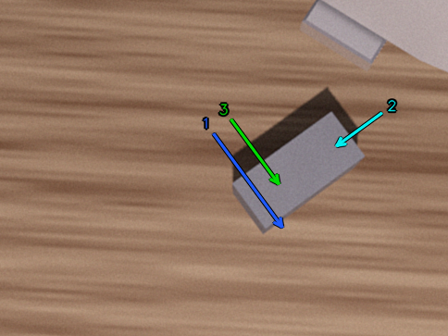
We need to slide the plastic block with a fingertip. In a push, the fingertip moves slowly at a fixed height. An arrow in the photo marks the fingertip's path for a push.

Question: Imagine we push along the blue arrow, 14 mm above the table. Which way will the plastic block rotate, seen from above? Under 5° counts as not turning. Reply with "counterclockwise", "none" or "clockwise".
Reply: counterclockwise

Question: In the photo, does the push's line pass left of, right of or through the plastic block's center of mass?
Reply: Left of it

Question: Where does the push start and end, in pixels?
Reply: From (214, 134) to (281, 226)
